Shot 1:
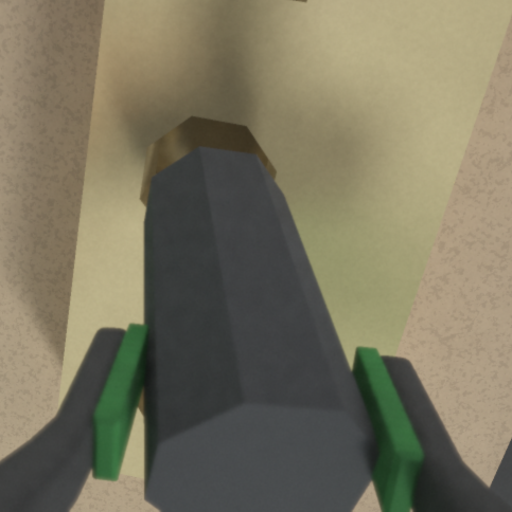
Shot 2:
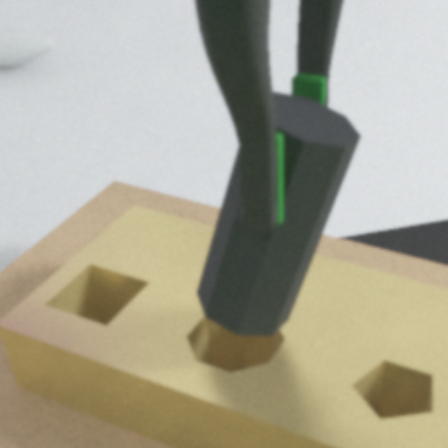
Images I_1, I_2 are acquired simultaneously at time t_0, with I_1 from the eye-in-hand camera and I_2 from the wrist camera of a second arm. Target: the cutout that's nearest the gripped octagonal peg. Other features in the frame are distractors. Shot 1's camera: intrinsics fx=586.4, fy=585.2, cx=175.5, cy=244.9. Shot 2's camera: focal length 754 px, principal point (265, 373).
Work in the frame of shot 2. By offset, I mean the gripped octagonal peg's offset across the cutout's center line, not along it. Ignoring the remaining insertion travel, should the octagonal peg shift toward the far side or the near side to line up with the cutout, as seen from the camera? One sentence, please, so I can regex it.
It should shift toward the near side.
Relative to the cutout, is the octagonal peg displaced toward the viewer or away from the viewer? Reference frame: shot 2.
Away from the viewer
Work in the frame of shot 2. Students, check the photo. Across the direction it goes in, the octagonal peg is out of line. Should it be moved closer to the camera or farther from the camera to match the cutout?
Closer
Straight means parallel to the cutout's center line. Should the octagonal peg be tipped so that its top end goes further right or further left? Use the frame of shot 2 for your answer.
left
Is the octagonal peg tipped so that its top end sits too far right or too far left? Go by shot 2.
right
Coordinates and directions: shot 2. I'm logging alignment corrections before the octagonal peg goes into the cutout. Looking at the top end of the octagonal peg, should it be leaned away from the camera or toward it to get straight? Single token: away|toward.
toward
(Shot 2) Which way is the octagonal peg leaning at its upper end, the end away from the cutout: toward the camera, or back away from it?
Back away from it
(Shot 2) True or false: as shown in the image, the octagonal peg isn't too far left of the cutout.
True
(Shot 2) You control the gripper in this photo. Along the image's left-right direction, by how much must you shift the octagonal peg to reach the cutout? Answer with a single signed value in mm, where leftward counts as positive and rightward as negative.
+2.2 mm
